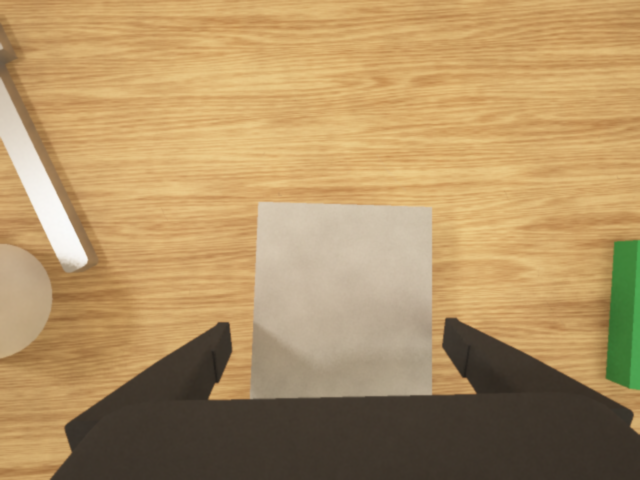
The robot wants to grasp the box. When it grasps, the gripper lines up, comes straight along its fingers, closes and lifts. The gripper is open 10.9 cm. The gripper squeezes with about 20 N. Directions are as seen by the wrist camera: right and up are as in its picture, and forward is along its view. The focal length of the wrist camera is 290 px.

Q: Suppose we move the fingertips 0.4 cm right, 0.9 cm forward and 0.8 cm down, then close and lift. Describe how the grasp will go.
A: It's held firmly, and lifts cleanly.

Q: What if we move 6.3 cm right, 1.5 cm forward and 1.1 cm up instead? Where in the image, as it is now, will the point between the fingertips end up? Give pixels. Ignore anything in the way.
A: (446, 306)

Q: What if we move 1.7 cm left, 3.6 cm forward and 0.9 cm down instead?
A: (307, 330)

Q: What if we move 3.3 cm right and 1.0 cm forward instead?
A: (396, 328)

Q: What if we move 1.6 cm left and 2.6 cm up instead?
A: (306, 284)

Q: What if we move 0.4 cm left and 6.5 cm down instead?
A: (329, 460)

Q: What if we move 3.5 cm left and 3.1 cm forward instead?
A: (277, 318)

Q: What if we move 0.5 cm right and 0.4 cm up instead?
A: (346, 326)

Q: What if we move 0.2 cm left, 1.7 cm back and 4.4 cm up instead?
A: (335, 249)
